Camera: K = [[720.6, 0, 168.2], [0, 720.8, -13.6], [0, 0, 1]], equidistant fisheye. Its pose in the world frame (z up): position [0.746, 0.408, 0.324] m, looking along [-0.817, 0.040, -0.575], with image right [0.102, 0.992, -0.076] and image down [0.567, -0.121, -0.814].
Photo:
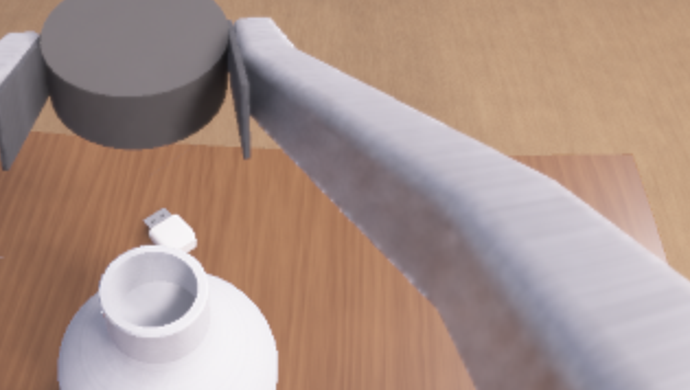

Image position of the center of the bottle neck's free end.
(152, 288)

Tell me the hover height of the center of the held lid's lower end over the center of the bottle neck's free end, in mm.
88 mm

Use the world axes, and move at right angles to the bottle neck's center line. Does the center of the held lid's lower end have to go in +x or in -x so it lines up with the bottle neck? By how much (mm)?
-x, 4 mm

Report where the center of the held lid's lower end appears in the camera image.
(138, 84)

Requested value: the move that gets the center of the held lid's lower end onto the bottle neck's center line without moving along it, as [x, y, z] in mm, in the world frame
[-3.9, -4.8, 0.0]

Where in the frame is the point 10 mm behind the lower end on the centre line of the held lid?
(135, 48)

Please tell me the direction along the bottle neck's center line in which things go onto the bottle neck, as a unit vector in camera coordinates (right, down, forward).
[0.08, 0.81, 0.58]

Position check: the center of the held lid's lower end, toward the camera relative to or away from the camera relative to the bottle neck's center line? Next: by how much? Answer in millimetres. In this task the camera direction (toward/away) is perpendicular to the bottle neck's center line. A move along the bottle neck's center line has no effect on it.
Toward, 4 mm

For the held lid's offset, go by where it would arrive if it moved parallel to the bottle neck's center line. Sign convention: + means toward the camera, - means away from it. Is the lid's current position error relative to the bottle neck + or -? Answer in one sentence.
The error is +.

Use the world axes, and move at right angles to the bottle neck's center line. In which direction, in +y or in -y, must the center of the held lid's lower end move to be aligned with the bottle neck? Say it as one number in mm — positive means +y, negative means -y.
-5

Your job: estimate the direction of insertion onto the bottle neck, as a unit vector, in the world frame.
[0.00, 0.00, -1.00]

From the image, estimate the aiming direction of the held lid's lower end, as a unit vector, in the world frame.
[-0.01, -0.04, -1.00]
